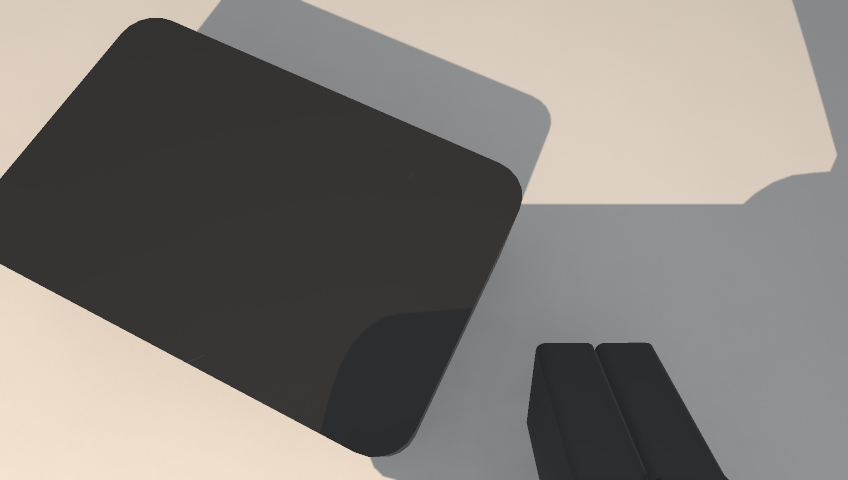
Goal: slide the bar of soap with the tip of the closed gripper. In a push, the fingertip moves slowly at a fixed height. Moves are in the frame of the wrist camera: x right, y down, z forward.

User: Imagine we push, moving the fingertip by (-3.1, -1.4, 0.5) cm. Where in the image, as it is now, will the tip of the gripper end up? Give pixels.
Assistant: (415, 306)

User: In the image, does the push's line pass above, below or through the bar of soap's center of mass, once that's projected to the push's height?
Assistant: Through it

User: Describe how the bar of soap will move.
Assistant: It slides along with almost no turn.

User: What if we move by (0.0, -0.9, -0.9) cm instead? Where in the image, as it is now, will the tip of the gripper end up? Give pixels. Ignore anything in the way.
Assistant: (602, 344)

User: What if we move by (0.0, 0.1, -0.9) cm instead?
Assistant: (599, 406)
